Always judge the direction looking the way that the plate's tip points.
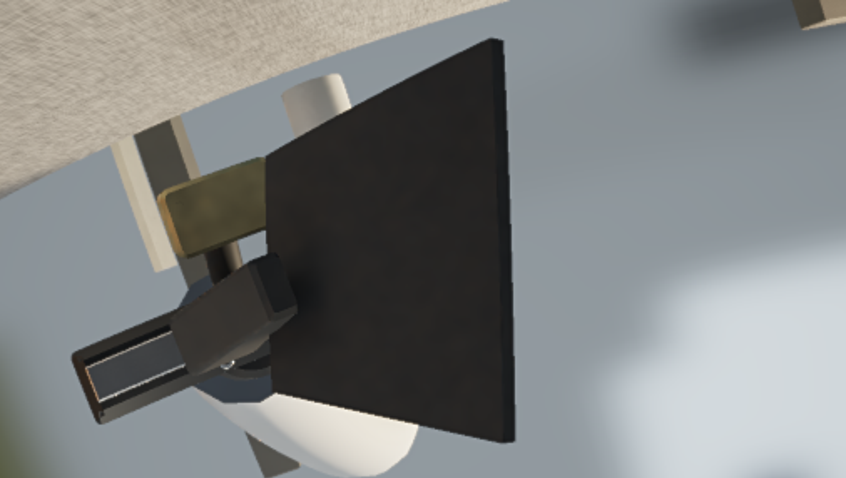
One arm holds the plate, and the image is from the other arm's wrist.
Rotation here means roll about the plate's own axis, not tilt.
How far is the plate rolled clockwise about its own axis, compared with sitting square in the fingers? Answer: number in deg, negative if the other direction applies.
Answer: -19
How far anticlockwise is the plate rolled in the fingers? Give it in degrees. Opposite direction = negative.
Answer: 19
